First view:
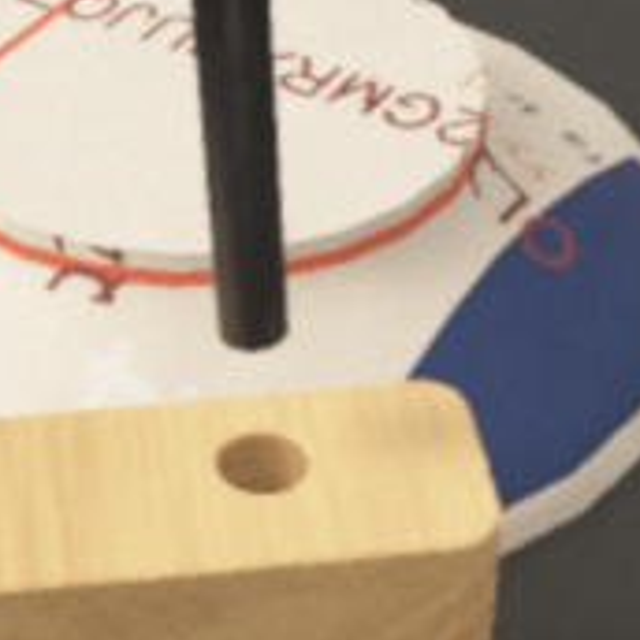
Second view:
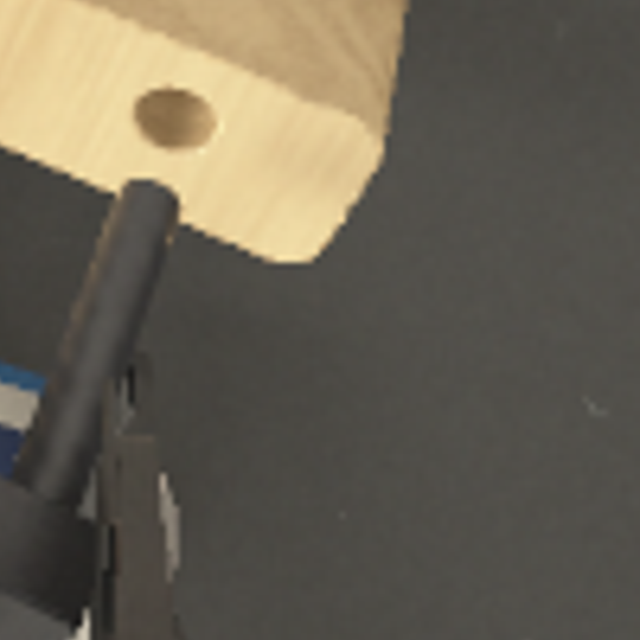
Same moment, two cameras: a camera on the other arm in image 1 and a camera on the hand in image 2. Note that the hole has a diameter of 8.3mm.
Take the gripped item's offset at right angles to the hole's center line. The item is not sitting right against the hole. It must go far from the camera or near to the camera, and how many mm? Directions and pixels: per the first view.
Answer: Near to the camera, by 1.9 mm.
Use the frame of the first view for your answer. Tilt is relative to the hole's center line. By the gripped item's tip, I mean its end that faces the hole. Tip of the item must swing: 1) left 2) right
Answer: 1
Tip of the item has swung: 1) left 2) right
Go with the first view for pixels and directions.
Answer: 2
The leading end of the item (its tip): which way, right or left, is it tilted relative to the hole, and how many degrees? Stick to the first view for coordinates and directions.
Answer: Right, 3°
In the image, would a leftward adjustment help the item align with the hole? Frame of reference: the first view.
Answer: No
